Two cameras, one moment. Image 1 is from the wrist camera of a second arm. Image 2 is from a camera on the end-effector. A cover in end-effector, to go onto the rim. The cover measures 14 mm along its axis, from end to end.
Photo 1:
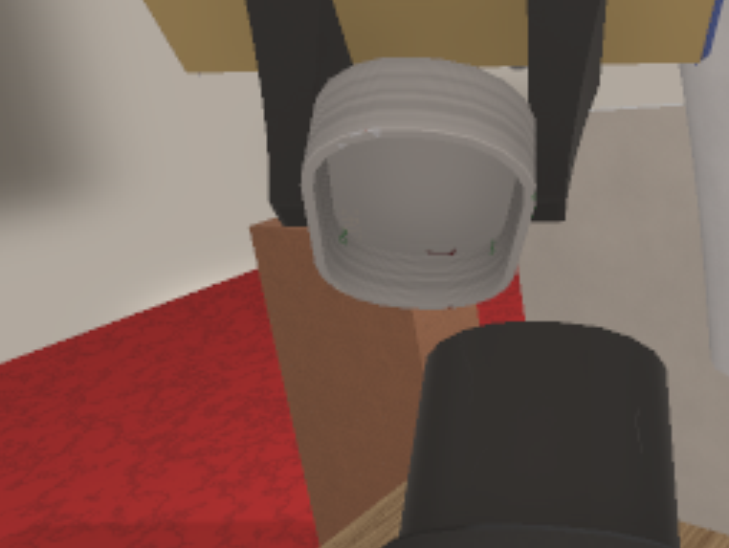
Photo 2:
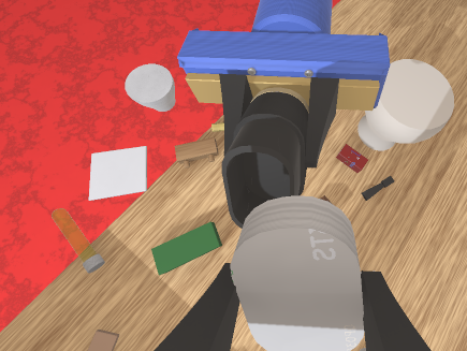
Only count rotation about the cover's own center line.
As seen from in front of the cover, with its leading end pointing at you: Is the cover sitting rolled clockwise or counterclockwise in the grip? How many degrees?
10° clockwise

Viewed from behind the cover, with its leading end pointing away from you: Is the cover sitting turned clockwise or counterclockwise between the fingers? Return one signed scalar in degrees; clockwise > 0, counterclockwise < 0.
-10

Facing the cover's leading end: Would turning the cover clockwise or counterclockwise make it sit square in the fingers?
counterclockwise
